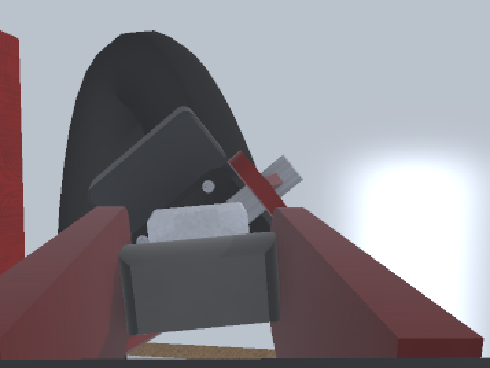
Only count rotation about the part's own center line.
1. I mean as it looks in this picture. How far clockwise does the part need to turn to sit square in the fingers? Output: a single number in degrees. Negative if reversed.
6

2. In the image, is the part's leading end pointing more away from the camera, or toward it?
away

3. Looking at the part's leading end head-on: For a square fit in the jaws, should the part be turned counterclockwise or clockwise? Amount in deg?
counterclockwise, 6 degrees
